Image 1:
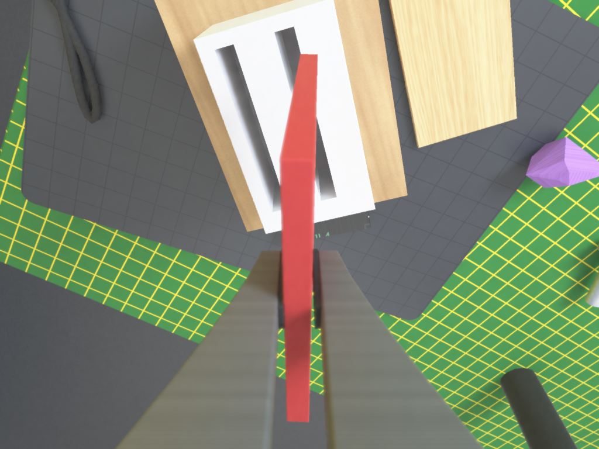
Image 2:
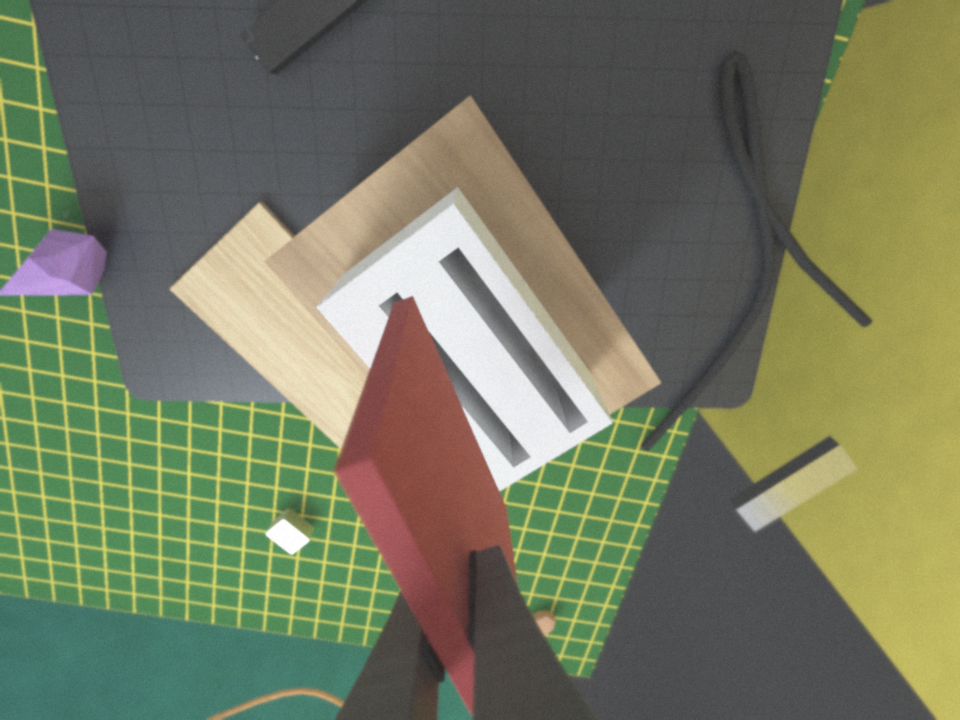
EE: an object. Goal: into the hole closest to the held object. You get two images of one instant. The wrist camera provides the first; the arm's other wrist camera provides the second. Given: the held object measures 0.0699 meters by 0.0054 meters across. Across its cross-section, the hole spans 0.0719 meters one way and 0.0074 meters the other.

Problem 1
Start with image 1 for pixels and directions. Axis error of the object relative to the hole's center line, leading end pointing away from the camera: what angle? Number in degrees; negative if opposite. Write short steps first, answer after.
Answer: Leading end at (308, 157)
50 mm back along its center line: (302, 237)
If it were straight, that would be at (311, 235)
The difference has a component of 1.7 px farther from the camera
At about 3.22 px/mm, that's 1.7 / 3.22 = 0.5 mm
Its tail end leans asin(0.5 / 50) = 1° that way, so its leading end points closer to the camera
Answer: -1
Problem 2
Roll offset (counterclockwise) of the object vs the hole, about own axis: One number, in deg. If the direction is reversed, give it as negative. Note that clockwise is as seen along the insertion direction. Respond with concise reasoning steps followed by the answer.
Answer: Across its leading end, its midline runs from (300, 157) to (315, 157)
Matched to the hole, that would run from (300, 159) to (315, 155)
So it's rolled about 15° clockwise
Answer: -15
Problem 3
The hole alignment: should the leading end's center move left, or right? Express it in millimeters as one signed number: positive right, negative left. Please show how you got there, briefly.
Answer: Leading end at (308, 157), hole at (308, 123)
Gap along the axis ≈ 25.2 mm
Pushed straight in, it lands at (307, 132)
Its miss has a component of 2.3 px left
Scale that way ≈ 2.47 px/mm
Offset = 2.3 / 2.47 = 0.9 mm
Answer: 0.9
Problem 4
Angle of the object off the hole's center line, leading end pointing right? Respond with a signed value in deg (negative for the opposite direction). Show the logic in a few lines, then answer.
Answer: Leading end at (308, 157)
50 mm back along its center line: (302, 237)
If it were straight, that would be at (311, 235)
The difference has a component of 8.5 px left
At about 3.89 px/mm, that's 8.5 / 3.89 = 2.2 mm
Its tail end leans asin(2.2 / 50) = 3° that way, so its leading end points right
Answer: 3
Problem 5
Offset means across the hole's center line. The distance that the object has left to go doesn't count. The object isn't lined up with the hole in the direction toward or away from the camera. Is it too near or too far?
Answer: Too far
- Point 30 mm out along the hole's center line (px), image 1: (310, 152)
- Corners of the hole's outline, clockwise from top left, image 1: (274, 32), (294, 26), (337, 197), (320, 200)
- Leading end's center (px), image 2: (454, 412)
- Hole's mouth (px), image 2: (459, 385)
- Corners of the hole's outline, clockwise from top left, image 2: (378, 305), (397, 291), (531, 457), (513, 468)
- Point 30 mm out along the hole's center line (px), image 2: (456, 433)
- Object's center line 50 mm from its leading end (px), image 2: (455, 527)
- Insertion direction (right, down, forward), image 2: [-0.01, -0.39, 0.92]
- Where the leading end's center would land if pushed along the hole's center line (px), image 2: (456, 374)
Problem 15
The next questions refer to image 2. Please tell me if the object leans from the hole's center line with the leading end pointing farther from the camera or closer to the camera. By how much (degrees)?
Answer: Farther, 2°
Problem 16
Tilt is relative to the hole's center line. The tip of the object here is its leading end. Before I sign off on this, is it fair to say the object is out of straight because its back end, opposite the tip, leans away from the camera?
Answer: No
